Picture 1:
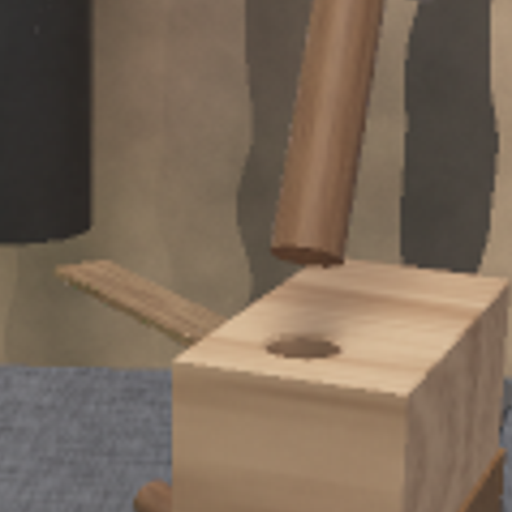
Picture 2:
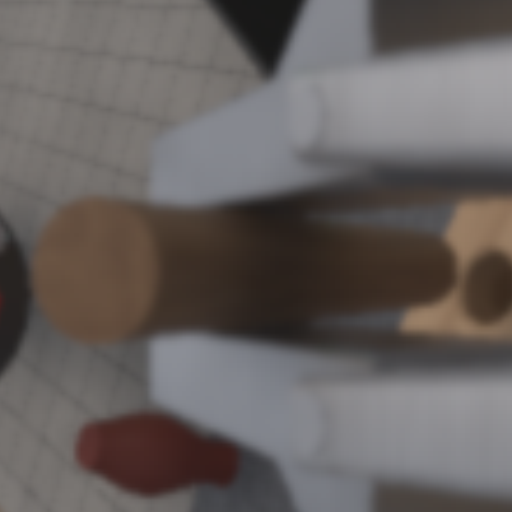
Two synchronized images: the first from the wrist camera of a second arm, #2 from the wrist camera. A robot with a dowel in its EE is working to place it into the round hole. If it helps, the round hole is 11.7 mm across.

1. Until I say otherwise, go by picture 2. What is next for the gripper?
Tilt the dowel's back end 4° toward the top of the picture and 31° to the far side, pivoting on its leading end. Then guide it straight in.
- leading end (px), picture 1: [306, 257]
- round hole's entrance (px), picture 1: [304, 345]
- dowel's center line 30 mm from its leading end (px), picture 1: [337, 74]
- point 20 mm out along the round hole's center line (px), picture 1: [307, 220]
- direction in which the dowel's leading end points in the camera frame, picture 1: [-0.13, 0.97, -0.23]
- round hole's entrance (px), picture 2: [487, 287]
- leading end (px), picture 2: [422, 269]
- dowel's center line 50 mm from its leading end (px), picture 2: [287, 269]
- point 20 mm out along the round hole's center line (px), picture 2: [394, 261]
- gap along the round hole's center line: 14.3 mm
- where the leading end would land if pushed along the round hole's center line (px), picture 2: [486, 287]
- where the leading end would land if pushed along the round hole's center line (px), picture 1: [304, 345]
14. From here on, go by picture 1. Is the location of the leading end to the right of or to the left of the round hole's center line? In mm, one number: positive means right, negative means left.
0.0
